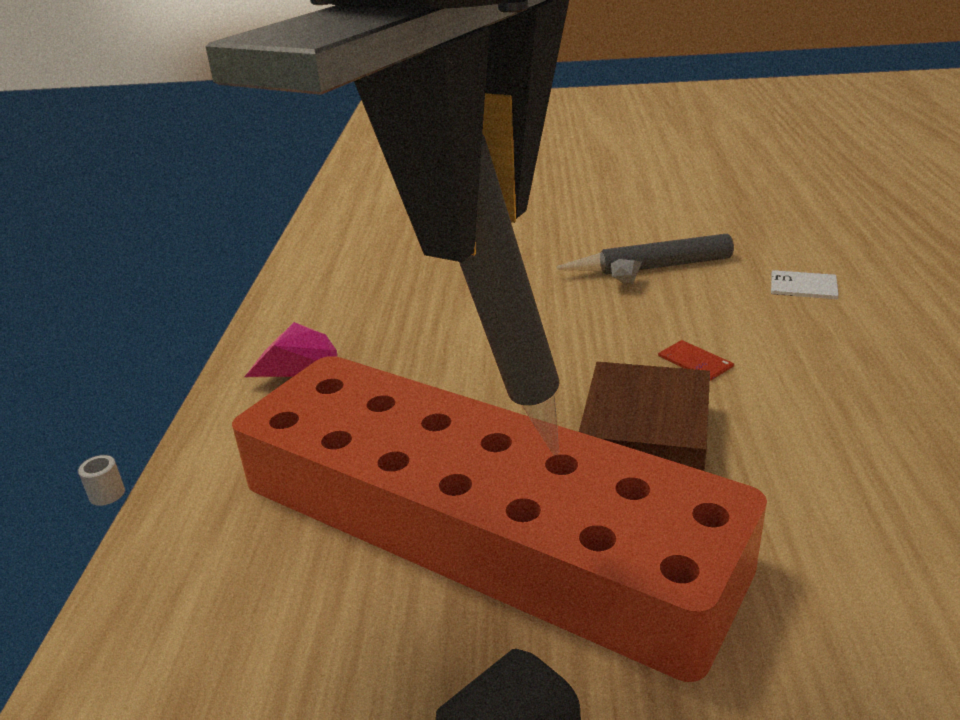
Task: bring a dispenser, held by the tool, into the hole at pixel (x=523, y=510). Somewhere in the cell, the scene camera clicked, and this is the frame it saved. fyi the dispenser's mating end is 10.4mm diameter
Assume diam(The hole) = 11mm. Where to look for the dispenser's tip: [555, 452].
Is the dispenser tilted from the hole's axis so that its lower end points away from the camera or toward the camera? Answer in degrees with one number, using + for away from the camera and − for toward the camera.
11
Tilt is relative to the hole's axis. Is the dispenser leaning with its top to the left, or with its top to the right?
Top to the left
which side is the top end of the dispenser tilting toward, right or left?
left
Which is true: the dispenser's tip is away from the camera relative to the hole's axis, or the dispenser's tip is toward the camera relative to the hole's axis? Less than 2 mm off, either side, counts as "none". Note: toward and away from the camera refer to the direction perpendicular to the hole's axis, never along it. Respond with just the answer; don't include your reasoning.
Toward
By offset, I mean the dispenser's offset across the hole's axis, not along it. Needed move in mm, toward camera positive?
-11.6 mm
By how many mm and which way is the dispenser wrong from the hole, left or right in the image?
10.0 mm right
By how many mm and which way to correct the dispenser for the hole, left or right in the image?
10.0 mm left
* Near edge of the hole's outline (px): [523, 522]
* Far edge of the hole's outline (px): [523, 498]
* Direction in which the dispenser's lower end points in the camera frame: [0.27, 0.71, 0.65]
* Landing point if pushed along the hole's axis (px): [556, 535]
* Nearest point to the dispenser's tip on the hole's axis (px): [519, 428]
